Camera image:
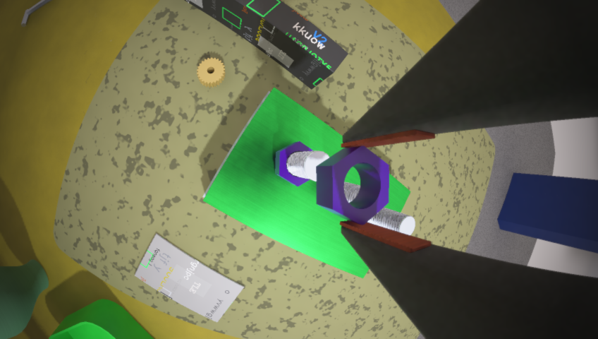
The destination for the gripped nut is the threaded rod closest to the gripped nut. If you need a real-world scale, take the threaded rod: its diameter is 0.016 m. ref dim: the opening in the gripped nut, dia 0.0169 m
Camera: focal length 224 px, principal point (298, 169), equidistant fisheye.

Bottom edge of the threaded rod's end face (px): (316, 180)
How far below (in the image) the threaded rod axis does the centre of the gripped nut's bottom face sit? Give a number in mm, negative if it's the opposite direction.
6.0
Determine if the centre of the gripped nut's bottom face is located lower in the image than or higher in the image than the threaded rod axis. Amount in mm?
Lower, 6.0 mm
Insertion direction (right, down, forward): [-0.30, -0.05, 0.95]
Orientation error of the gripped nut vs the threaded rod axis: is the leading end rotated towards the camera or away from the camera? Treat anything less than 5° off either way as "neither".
neither
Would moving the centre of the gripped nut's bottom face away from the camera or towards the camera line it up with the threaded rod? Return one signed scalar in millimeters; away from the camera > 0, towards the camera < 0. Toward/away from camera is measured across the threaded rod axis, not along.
-2.9
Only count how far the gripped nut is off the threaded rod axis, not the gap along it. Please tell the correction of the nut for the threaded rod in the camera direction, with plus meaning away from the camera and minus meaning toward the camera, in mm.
-2.9 mm
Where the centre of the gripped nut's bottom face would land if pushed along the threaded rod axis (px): (321, 178)
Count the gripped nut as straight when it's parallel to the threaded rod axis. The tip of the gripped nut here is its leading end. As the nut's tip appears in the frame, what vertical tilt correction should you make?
Tip tilted up
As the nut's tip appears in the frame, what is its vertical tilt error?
Tip tilted down
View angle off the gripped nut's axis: 32°
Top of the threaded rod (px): (318, 166)
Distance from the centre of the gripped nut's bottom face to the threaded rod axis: 6.6 mm
